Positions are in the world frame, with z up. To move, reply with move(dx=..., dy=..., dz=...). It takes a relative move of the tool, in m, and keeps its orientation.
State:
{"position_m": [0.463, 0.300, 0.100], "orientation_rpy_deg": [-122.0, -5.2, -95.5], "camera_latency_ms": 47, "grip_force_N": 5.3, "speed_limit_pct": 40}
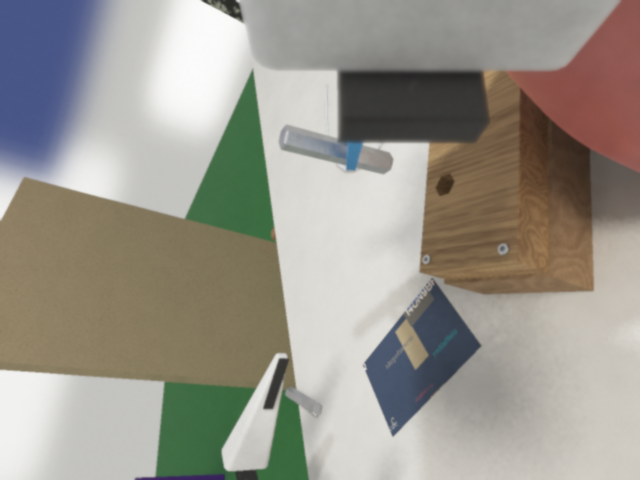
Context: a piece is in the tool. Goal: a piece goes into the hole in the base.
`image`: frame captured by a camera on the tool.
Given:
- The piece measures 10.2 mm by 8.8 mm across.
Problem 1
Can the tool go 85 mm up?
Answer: move(dx=0.000, dy=0.000, dz=0.085)
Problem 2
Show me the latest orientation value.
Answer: [-122.0, -5.2, -95.5]
